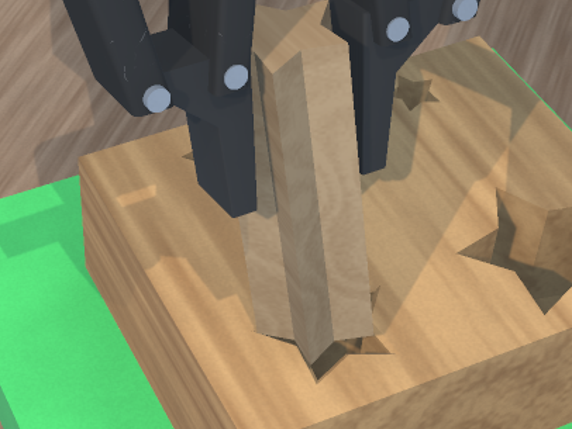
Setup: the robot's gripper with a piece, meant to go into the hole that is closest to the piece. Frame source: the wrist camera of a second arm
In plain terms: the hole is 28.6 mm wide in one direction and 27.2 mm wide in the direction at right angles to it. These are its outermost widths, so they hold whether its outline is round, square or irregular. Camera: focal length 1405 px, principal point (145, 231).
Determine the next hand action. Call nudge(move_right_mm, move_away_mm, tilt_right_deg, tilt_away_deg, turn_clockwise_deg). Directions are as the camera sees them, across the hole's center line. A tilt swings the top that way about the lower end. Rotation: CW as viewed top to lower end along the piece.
nudge(2.3, 1.4, 9, -4, 2)
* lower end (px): (316, 320)
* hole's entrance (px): (327, 323)
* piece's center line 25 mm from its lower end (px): (306, 234)
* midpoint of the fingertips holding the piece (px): (291, 175)
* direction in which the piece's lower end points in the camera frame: [0.17, 0.75, 0.64]
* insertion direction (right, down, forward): [0.02, 0.69, 0.72]
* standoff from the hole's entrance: 0.002 m
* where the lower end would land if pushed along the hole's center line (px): (316, 327)
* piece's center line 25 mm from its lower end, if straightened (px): (325, 240)
